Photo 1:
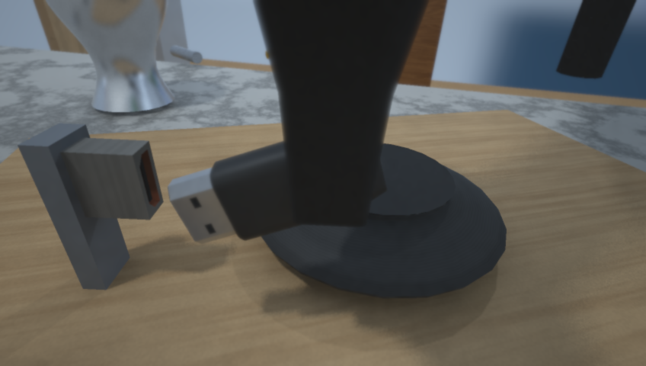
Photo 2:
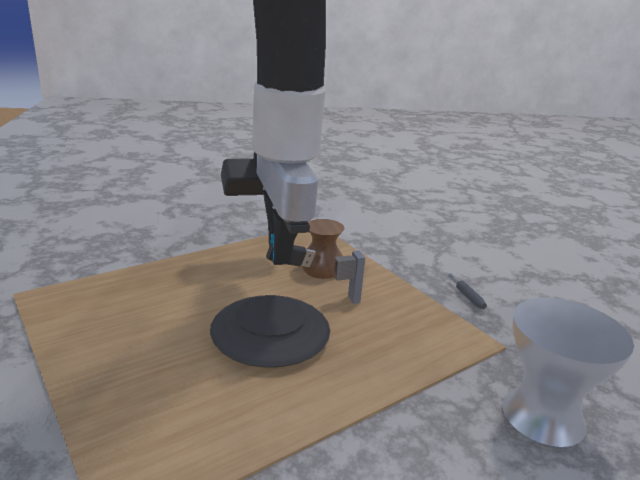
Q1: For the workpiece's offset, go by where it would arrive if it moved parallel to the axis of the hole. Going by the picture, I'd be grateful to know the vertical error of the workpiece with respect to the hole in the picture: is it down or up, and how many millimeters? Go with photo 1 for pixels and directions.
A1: Down, 7.0 mm
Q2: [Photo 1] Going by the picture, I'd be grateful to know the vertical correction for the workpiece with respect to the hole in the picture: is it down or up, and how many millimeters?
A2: Up, 7.0 mm
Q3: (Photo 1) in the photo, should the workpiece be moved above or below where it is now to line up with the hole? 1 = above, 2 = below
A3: 1
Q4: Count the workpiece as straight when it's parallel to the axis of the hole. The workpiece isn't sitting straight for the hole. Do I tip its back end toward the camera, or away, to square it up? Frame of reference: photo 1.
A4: Away
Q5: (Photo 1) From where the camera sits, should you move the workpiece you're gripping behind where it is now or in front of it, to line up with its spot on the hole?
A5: Behind
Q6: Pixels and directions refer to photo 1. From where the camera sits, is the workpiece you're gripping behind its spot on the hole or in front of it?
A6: In front
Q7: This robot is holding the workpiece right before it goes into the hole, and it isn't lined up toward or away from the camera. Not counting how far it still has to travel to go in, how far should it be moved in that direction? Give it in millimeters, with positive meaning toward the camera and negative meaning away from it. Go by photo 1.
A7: -14.6 mm
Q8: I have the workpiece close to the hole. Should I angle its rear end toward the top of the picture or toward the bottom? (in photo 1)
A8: Bottom
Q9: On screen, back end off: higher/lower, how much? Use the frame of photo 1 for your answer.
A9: Higher, 19°
